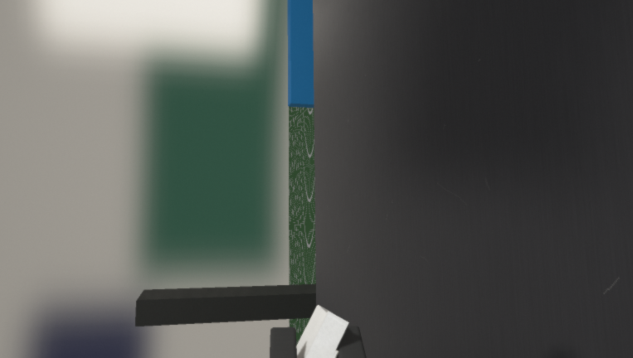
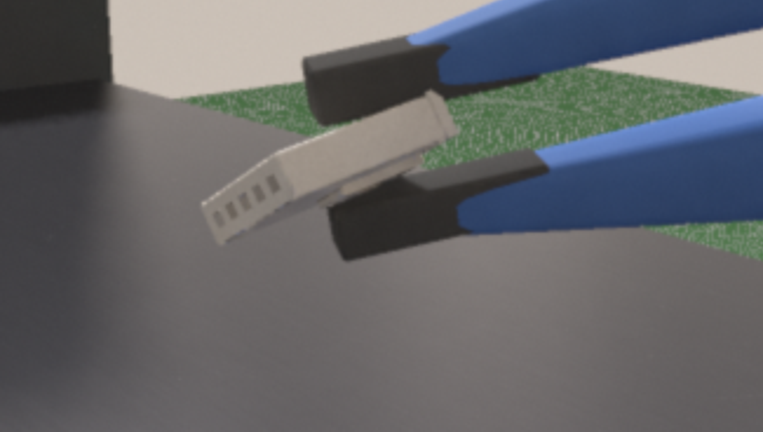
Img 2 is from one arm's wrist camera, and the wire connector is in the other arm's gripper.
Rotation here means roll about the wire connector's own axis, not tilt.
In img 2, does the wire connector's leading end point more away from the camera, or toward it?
Toward
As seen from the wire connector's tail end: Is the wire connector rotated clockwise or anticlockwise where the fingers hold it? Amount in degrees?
Clockwise, 29°
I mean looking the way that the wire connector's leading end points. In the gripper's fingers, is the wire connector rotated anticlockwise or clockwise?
Clockwise
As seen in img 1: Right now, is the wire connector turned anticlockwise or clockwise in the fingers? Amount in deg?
Clockwise, 29°
